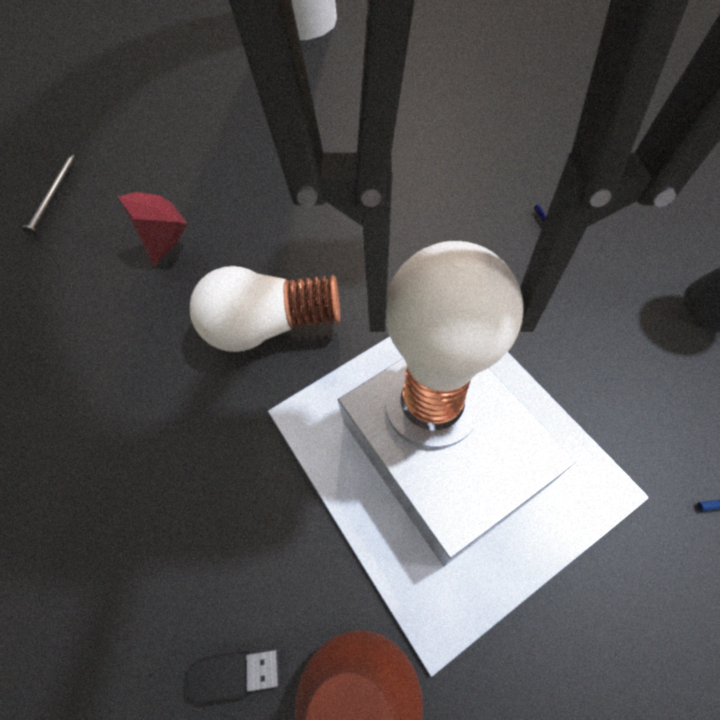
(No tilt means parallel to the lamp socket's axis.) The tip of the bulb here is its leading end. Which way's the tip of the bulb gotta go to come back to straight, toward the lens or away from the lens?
Away
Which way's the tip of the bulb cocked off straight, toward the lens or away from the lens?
Toward
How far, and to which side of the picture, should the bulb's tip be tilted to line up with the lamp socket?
2° to the right
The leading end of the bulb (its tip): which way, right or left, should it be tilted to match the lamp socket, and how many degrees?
Right, 2°
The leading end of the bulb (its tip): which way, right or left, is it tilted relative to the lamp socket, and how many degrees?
Left, 2°
